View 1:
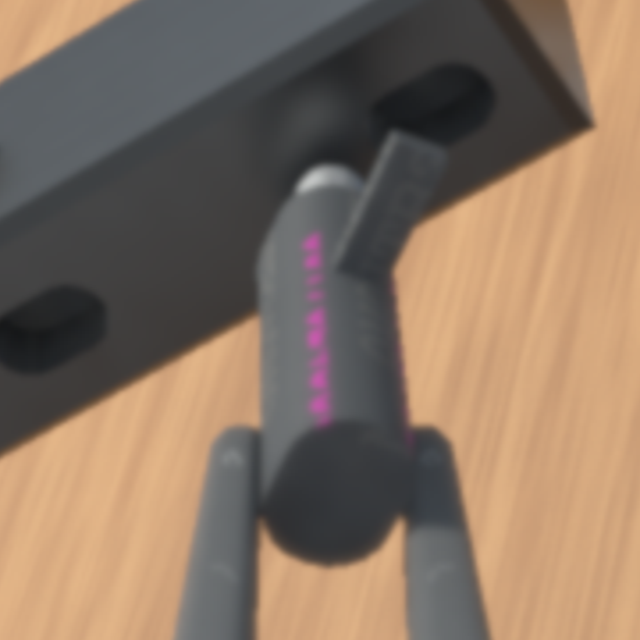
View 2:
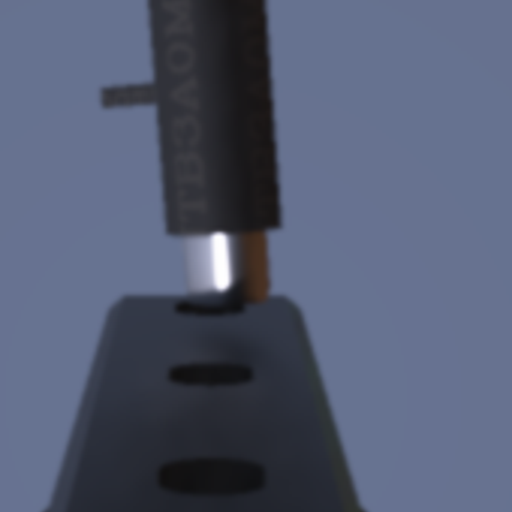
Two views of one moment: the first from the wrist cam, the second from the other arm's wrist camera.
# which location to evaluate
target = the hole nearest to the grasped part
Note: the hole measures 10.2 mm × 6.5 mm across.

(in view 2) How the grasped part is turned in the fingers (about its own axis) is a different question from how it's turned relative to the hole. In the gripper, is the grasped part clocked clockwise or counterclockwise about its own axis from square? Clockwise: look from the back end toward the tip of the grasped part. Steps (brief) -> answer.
Across its tip, its midline runs from (207, 305) to (250, 299)
Square in the fingers, that would run from (214, 305) to (242, 299)
So it's rolled about 23° clockwise
Answer: Clockwise

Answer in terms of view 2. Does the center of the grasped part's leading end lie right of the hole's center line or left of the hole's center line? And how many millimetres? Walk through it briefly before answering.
Tip at (229, 302), hole at (209, 307)
Gap along the axis ≈ 2.0 mm
Pushed straight in, it lands at (229, 325)
Its miss has a component of 19.4 px right
Scale that way ≈ 11.23 px/mm
Offset = 19.4 / 11.23 = 1.7 mm
Answer: 1.7 mm right

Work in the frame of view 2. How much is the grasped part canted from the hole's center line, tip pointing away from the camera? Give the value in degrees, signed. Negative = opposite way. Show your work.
If it were straight, the grasped part would be seen about 82° from end-on
It's seen about 85° from end-on
Its back end leans 85 - 82 = 3° away from the camera, so its tip points towards the camera
Answer: -3

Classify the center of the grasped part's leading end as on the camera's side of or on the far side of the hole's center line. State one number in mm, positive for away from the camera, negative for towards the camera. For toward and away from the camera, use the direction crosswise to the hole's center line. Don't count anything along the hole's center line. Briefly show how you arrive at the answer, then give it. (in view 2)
View 2: tip at (229, 302), hole at (209, 307)
View 1: tip at (322, 212), hole at (430, 113)
Let g be the gap along the axis, d the offset away from view 2's camera, and s the offset to the right in view 2
s ≈ 1.7 mm
In view 2 it looks 0.5 mm out along the axis: 0.99 g + 0.14 d = 0.5
In view 1 it looks -8.9 mm across the axis (right is positive): 0.9 d + 0.43 s = -8.9
Solving: g = 2.0 mm, d = -10.7 mm
Answer: -10.7

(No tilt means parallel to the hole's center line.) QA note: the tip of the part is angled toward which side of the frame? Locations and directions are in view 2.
Right

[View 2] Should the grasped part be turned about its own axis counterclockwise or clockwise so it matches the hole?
Clockwise
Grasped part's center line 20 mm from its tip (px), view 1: (330, 348)
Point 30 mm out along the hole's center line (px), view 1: (459, 351)
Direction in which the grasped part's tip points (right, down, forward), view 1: [-0.04, -0.48, 0.87]
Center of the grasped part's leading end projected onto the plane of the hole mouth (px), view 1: (321, 198)

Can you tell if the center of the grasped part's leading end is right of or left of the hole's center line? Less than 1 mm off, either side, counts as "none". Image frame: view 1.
Left

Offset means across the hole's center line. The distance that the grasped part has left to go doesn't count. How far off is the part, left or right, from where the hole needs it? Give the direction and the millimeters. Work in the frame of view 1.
8.6 mm left
